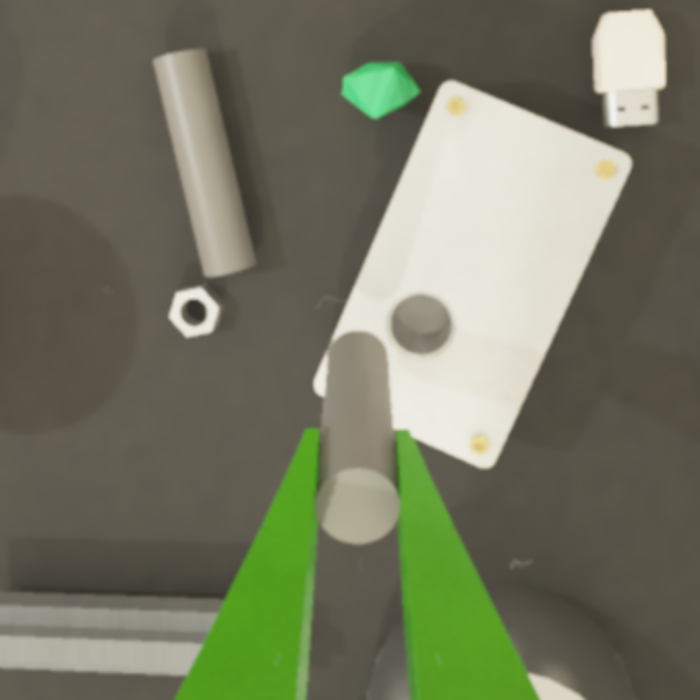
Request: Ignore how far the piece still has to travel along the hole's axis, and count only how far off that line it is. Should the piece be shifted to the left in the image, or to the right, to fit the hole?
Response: It should be shifted to the right.
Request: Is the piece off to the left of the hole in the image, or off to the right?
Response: It's off to the left.
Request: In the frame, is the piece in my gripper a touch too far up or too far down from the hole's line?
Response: down
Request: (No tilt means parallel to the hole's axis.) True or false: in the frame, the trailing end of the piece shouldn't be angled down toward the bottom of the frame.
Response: True
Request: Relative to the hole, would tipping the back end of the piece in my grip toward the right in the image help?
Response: No
